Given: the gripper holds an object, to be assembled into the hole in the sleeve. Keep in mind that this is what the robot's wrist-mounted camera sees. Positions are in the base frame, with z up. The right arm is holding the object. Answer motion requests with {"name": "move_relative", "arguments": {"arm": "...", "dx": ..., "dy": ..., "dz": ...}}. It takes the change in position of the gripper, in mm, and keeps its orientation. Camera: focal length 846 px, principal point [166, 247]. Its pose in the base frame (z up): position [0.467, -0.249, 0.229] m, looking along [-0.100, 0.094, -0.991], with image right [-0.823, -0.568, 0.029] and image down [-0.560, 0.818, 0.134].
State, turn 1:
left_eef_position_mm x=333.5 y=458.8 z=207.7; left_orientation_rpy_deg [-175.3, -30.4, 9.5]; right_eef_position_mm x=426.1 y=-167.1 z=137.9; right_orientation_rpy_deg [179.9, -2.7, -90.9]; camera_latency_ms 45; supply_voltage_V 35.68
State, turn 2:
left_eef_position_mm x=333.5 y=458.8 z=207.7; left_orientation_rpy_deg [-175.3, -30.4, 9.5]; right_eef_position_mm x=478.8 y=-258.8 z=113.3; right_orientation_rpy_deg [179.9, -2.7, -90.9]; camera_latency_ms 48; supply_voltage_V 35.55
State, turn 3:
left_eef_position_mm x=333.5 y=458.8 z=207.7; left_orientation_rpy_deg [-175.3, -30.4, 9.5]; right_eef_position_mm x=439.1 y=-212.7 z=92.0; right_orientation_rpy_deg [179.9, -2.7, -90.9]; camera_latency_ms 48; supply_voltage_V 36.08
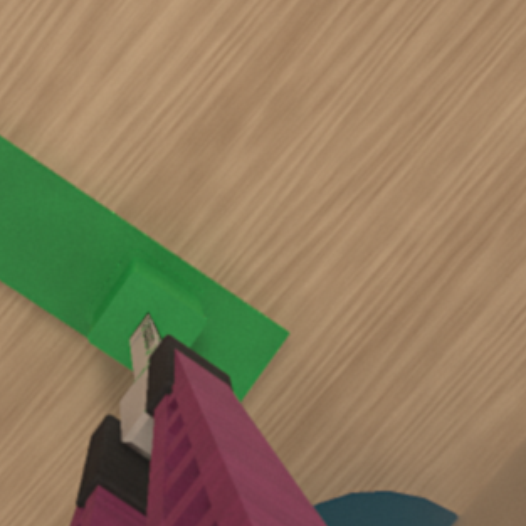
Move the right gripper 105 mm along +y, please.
{"name": "move_relative", "arguments": {"arm": "right", "dx": 0.0, "dy": 105.0, "dz": 0.0}}
